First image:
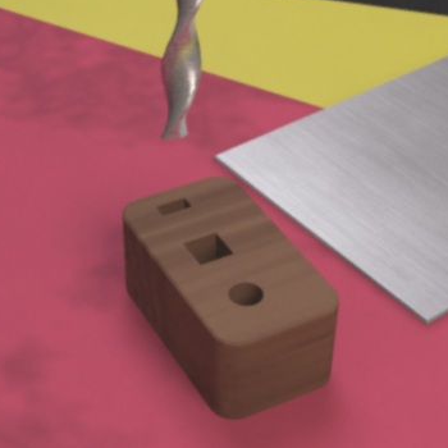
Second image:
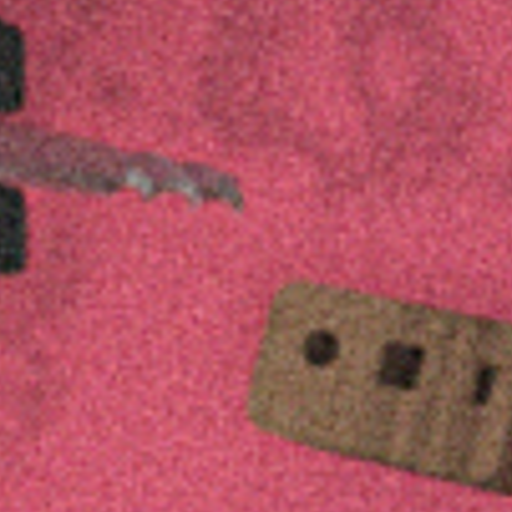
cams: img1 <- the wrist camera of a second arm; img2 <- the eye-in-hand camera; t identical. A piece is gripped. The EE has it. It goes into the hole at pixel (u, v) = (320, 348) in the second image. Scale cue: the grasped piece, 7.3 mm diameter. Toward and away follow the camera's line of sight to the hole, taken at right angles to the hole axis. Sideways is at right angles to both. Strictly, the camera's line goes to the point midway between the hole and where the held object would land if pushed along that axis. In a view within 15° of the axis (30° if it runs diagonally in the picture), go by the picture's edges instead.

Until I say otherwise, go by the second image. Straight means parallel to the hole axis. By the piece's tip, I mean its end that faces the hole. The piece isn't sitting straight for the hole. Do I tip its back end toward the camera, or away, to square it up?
Away
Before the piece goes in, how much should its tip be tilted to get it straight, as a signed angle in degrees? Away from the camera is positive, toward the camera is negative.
-14.1°
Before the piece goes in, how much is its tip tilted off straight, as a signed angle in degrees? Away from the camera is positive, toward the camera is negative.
+14.1°
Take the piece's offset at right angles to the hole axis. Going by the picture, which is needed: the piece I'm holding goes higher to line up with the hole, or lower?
lower
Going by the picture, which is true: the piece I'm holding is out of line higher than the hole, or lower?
higher
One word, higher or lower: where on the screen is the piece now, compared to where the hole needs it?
higher
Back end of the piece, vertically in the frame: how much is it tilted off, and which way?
8.7°, down
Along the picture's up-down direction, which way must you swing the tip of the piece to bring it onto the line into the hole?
Downward
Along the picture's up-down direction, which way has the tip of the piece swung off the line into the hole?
Upward
